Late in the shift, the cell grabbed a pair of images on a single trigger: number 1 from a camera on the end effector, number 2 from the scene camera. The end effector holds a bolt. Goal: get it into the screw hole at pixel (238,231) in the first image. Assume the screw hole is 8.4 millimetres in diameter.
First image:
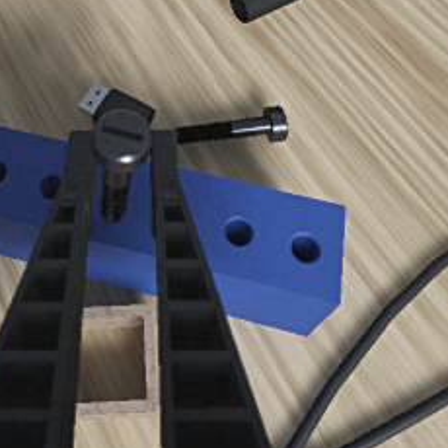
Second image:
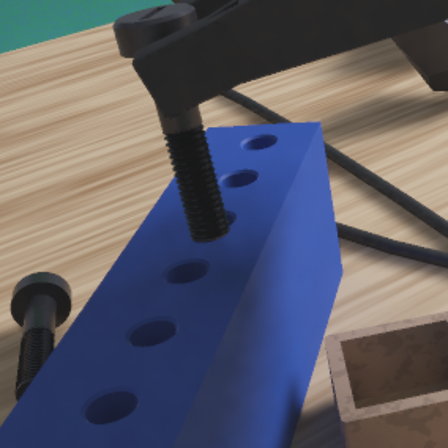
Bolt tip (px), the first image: (112, 211)
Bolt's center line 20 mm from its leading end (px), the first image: (116, 181)
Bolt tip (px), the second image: (211, 234)
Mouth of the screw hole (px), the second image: (238, 178)
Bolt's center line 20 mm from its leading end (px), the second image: (186, 141)
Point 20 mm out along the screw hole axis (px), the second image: (223, 100)
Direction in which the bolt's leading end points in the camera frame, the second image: [0.17, 0.94, 0.31]
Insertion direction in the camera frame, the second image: [0.09, 0.91, 0.39]
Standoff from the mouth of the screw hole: 6.8 mm
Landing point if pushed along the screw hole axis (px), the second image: (217, 264)
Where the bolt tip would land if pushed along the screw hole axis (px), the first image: (113, 219)
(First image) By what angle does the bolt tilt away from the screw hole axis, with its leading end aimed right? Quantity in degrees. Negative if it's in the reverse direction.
-5
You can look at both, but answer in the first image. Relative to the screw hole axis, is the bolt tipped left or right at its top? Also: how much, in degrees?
5° right
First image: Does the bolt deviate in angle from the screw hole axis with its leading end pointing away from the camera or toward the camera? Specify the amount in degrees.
4° toward
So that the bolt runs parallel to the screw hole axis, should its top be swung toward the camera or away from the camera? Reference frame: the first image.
Toward
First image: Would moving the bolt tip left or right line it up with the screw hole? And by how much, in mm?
39.2 mm right
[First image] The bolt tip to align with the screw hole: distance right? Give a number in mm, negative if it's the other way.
39.2
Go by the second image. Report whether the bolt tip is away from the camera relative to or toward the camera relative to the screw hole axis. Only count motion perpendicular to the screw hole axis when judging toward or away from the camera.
Toward
